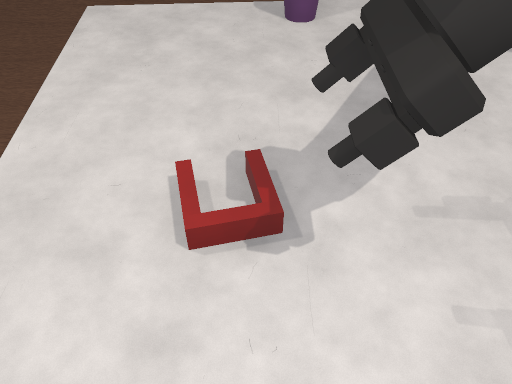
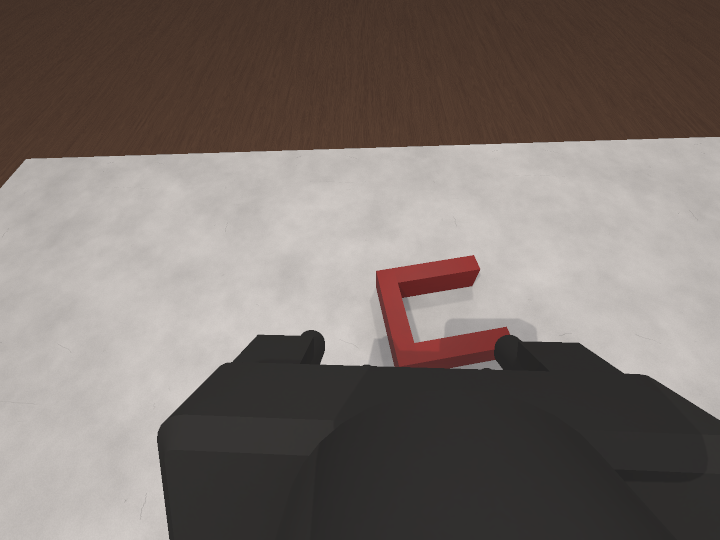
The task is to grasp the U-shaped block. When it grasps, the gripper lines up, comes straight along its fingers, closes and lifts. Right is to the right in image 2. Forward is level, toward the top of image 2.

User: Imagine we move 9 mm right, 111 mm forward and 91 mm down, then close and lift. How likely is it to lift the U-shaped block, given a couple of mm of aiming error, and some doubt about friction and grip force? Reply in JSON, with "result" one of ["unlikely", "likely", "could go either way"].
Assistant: {"result": "unlikely"}

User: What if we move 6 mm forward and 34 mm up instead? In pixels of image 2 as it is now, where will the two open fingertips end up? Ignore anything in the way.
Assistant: [315, 296] and [517, 300]

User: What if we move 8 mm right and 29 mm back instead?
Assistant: [341, 412] and [532, 419]
